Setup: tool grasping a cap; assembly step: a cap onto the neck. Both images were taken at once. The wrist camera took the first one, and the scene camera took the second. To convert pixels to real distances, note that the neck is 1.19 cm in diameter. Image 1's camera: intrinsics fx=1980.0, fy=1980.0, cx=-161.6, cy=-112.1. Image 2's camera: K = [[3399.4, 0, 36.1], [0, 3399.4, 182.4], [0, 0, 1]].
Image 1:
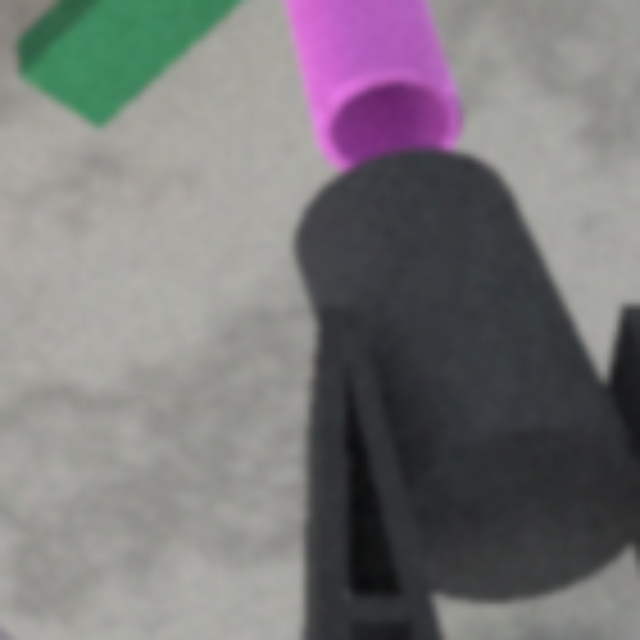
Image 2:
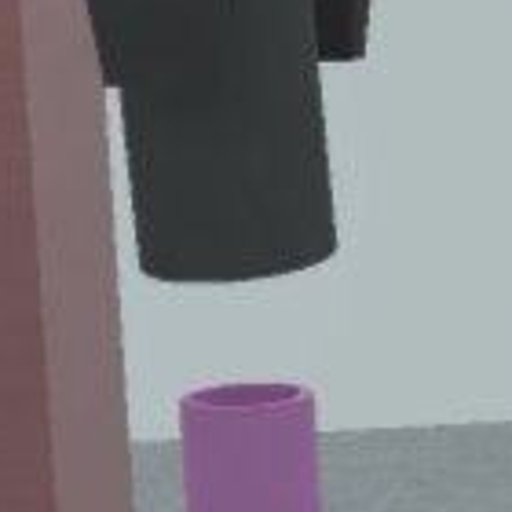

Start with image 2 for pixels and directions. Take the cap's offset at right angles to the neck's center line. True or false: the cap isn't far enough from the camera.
False

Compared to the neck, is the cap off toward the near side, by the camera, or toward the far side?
Toward the far side, 1.0 mm.

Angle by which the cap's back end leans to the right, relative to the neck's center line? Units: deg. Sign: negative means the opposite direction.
-2.5

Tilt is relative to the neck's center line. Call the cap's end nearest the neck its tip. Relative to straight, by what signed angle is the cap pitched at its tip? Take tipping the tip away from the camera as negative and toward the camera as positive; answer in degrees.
-4.5°
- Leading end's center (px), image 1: (403, 230)
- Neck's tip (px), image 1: (389, 128)
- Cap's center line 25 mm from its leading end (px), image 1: (506, 485)
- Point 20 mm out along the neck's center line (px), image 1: (437, 303)
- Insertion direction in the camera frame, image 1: [0.05, -0.55, 0.84]
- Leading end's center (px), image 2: (238, 259)
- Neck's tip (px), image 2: (246, 394)
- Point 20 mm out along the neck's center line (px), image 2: (231, 165)
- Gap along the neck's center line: 11.7 mm
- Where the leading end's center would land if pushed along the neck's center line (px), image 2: (247, 392)
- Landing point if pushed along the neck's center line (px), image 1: (377, 132)
